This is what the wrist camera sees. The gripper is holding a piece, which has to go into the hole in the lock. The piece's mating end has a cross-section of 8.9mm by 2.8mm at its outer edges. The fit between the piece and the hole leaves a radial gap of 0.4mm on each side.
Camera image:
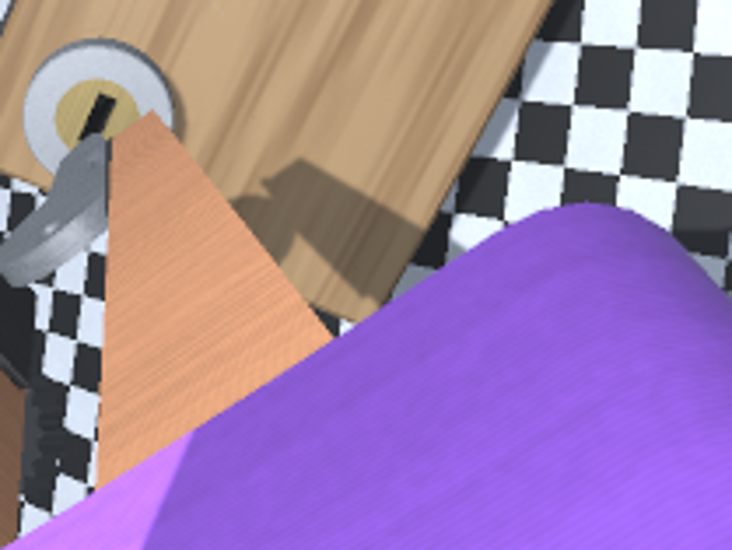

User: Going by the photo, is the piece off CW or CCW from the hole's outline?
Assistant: It's off 29° CW.
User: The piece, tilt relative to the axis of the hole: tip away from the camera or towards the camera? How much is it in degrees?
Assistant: away, 1°
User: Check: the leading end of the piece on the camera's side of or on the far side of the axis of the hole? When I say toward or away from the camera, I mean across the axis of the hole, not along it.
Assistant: camera's side
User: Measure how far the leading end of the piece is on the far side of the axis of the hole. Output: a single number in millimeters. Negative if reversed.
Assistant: -2
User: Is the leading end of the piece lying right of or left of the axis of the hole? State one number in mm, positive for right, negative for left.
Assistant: 0
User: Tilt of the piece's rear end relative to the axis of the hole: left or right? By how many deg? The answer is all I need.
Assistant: left, 3°
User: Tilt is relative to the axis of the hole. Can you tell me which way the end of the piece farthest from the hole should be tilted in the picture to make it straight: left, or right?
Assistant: Right
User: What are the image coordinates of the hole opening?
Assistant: [97, 120]
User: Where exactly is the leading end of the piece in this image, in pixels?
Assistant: [90, 145]
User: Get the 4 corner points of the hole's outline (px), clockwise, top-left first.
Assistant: [99, 91], [117, 99], [95, 147], [77, 139]
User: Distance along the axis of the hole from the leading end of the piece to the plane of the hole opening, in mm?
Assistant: 21 mm
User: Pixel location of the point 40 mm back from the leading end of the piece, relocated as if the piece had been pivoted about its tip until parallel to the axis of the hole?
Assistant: [74, 242]
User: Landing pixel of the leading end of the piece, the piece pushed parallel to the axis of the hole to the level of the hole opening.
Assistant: [97, 106]
